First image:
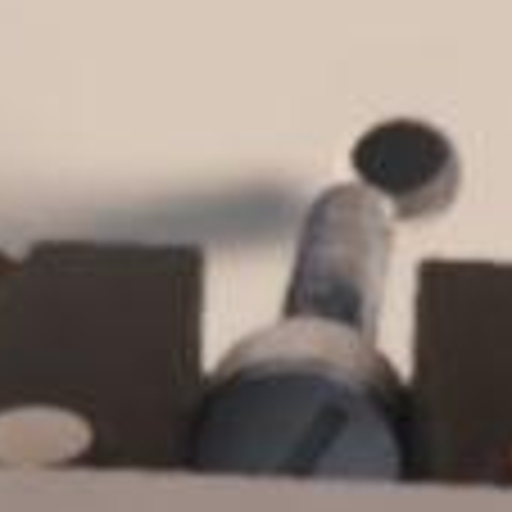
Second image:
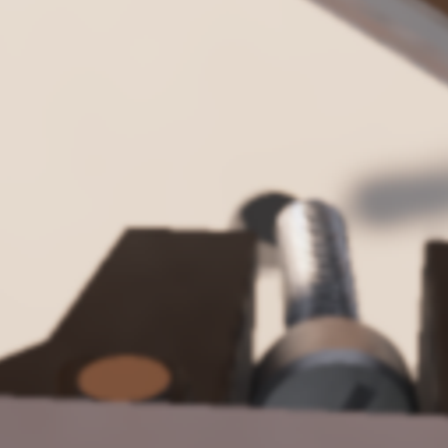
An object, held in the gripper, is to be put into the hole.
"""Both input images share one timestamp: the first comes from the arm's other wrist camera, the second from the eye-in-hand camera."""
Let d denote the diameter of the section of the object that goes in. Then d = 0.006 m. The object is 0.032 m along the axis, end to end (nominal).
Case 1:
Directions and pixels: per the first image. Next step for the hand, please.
Tilt the object's tail end 5° right, pivoting on its tip. Shift the object 3.4 mm right and 1.8 mm toward the camera. Then push it straight in.
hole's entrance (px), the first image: [399, 173]
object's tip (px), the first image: [351, 221]
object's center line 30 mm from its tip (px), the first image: [302, 443]
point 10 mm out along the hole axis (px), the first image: [403, 231]
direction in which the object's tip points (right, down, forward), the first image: [0.09, -0.14, 0.99]
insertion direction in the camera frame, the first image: [0.00, -0.15, 0.99]
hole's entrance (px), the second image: [275, 233]
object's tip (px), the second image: [311, 228]
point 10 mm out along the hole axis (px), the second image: [268, 282]
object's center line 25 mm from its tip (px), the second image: [328, 376]
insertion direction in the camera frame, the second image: [0.00, -0.15, 0.99]
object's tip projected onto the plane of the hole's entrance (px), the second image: [313, 212]
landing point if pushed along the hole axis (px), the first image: [351, 200]
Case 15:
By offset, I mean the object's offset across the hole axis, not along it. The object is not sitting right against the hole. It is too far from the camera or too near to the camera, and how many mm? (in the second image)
Too near to the camera, by 2.4 mm.
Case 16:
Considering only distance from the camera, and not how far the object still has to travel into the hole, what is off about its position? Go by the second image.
It is too close to the camera
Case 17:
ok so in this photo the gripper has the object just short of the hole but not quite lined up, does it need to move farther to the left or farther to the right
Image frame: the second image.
farther to the left
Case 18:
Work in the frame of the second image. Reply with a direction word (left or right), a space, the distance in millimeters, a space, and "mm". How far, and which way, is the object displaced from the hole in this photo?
right 3.1 mm
